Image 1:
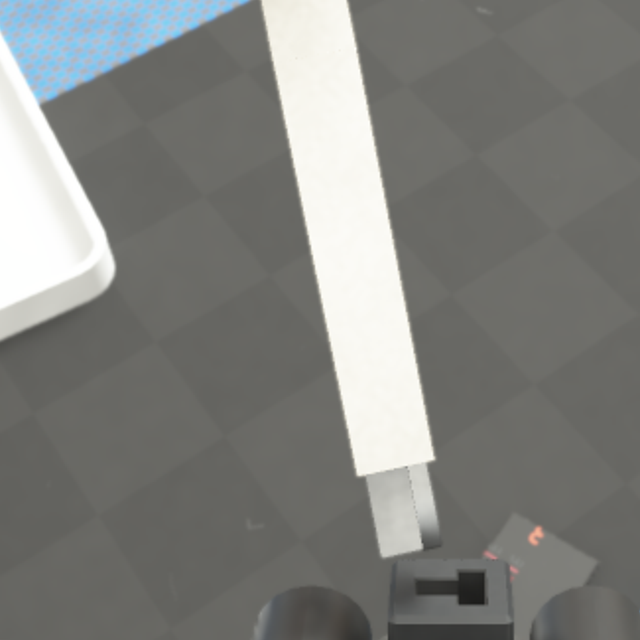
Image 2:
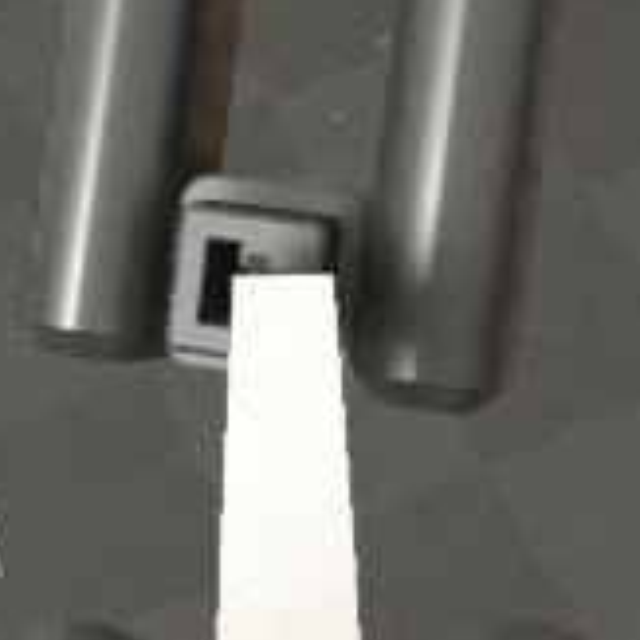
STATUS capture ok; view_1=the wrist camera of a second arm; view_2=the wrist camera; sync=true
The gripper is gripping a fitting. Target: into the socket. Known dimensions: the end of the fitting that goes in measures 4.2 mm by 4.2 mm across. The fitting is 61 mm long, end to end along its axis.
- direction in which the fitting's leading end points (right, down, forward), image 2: [0.03, -0.30, 0.95]
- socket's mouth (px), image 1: (450, 586)
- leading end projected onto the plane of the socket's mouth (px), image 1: (411, 590)
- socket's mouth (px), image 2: (243, 286)
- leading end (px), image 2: (283, 286)
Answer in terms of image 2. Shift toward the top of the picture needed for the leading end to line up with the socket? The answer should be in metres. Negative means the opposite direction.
-0.0002
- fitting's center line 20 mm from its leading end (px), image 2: (286, 462)
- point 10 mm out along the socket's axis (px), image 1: (450, 450)
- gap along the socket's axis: 0.0030 m
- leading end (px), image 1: (411, 550)
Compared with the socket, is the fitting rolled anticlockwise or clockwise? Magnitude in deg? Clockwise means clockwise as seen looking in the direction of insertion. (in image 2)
6° anticlockwise
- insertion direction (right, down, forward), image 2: [0.20, 0.07, 0.98]
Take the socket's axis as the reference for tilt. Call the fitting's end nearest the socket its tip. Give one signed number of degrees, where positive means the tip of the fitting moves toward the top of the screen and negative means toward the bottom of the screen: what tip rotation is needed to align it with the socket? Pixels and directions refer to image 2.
-22
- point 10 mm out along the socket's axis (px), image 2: (210, 297)
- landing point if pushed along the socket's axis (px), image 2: (292, 283)
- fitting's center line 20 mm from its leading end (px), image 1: (354, 263)
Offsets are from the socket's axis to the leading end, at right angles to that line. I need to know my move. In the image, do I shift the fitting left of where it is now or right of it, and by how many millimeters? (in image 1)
Right of it, 2.7 mm
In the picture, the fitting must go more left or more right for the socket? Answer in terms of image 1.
More right
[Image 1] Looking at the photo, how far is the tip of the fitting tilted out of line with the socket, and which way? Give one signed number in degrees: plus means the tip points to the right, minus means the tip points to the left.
11°
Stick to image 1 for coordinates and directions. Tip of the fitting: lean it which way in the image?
Left
